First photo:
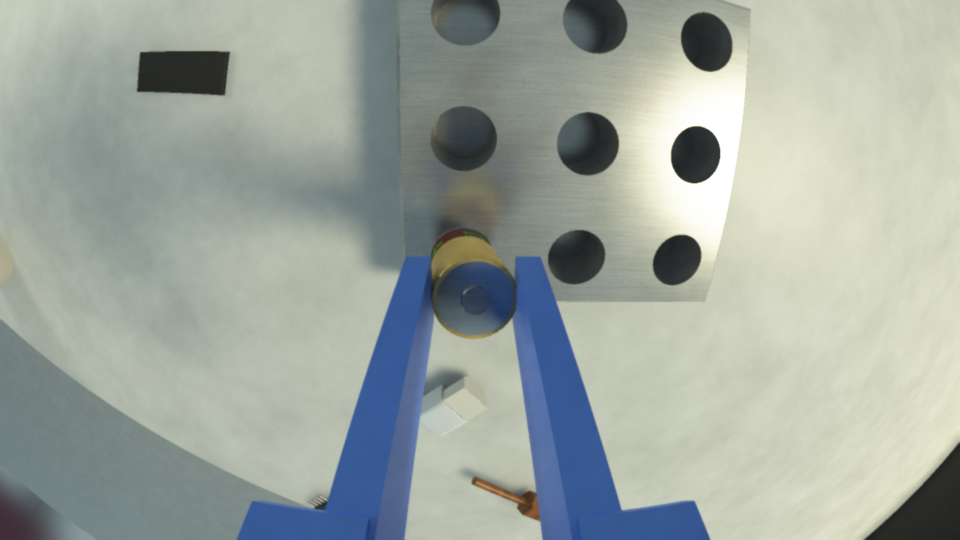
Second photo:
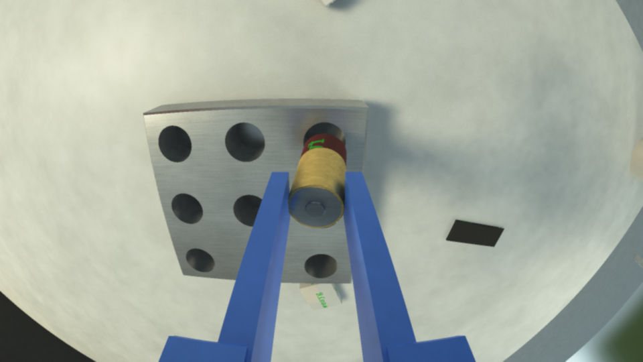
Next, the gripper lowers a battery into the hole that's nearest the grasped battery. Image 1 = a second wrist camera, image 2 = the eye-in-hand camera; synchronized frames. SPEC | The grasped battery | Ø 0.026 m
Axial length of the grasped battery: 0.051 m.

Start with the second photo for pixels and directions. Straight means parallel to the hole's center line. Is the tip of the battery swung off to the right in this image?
Yes.
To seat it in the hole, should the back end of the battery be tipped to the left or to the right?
right
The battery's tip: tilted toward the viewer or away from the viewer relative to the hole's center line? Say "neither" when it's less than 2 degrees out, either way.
Toward
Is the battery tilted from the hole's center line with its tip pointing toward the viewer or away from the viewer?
Toward
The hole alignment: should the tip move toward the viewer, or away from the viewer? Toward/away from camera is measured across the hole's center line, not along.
Toward
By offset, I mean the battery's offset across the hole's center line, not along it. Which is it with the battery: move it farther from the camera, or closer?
Move it closer to the camera, 3 mm.
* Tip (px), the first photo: [462, 259]
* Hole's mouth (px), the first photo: [462, 255]
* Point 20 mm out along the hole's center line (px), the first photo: [461, 276]
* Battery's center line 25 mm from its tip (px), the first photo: [467, 276]
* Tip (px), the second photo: [324, 153]
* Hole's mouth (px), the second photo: [324, 142]
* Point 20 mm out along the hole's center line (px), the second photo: [325, 153]
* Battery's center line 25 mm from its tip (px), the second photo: [320, 176]
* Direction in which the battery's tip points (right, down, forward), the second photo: [0.10, -0.59, 0.80]
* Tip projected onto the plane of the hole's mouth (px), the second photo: [324, 147]
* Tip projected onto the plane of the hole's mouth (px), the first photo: [462, 249]
